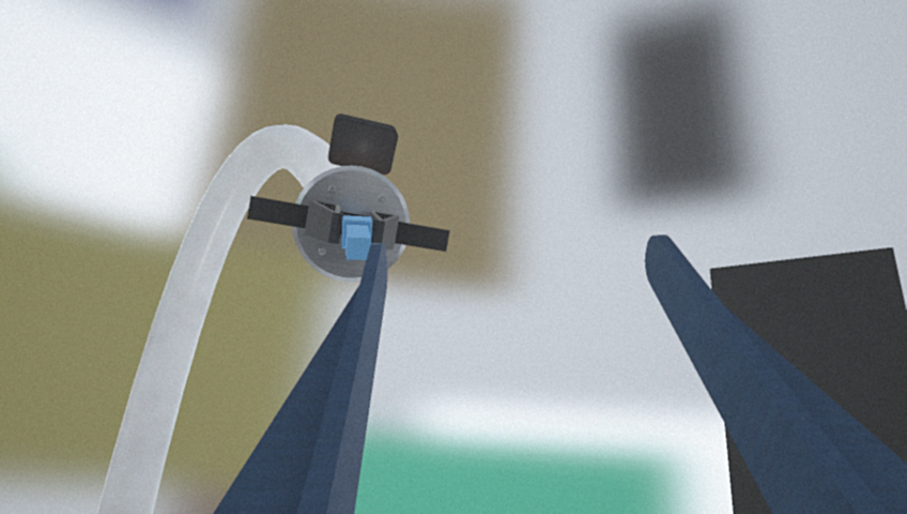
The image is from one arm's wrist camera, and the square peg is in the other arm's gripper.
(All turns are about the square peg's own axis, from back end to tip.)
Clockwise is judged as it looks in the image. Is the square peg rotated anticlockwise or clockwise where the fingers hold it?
Anticlockwise
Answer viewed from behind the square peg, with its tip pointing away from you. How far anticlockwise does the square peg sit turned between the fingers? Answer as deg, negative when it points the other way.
-7
